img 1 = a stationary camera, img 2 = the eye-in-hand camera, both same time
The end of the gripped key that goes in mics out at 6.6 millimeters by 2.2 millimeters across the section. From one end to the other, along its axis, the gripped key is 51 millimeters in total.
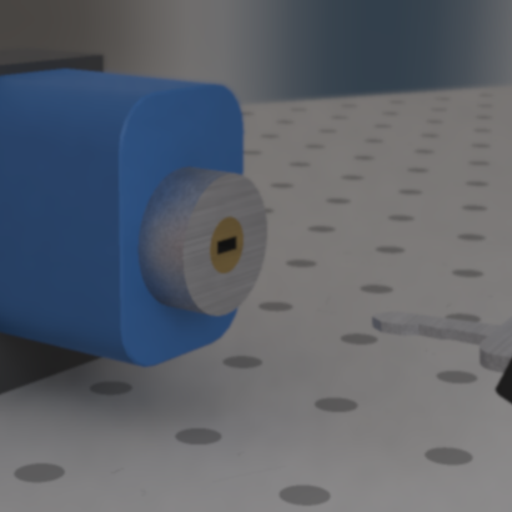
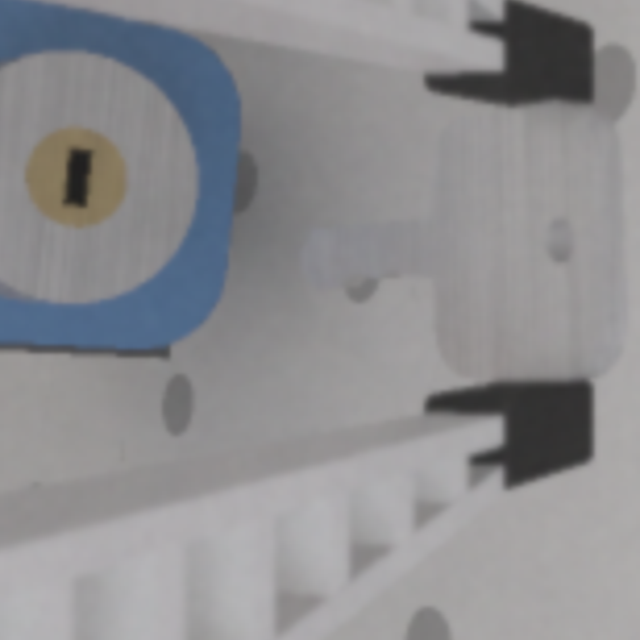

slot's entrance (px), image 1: (226, 245)
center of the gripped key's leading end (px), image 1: (374, 320)
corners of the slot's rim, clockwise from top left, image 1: (217, 241), (236, 235), (236, 248), (217, 254)
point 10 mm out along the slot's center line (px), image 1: (264, 251)
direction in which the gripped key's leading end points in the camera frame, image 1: [-0.85, -0.14, 0.51]
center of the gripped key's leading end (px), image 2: (310, 261)
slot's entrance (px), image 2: (77, 177)
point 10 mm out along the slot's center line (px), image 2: (114, 175)
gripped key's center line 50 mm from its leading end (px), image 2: (606, 237)
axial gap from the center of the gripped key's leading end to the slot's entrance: 43.1 mm
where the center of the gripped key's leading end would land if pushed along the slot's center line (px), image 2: (126, 258)
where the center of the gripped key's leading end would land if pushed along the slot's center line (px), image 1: (200, 285)
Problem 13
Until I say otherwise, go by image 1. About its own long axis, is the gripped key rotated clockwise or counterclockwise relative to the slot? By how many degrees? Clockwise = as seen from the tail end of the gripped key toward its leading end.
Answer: counterclockwise, 6°
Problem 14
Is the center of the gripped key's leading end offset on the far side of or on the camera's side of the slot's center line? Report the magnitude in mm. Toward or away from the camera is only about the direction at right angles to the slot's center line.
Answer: camera's side, 7.0 mm
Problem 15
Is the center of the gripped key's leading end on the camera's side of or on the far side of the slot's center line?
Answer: camera's side
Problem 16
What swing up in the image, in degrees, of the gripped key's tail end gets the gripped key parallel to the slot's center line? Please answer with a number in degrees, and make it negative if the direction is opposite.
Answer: -3
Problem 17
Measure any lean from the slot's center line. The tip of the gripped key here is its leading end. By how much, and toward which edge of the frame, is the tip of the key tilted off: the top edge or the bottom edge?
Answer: 3° toward the bottom edge
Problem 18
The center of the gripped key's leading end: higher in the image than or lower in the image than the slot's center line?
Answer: lower
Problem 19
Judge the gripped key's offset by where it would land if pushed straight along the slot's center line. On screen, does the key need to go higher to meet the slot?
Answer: Yes
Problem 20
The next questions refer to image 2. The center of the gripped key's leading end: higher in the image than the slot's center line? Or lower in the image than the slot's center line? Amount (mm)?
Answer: lower, 10.4 mm
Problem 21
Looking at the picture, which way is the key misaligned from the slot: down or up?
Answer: Down
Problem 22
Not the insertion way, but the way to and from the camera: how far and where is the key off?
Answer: 5.8 mm too far from the camera
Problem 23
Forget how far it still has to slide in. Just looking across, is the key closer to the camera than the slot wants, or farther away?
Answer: farther away
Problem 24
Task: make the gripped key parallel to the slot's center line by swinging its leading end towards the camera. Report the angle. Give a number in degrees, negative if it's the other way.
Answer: 2
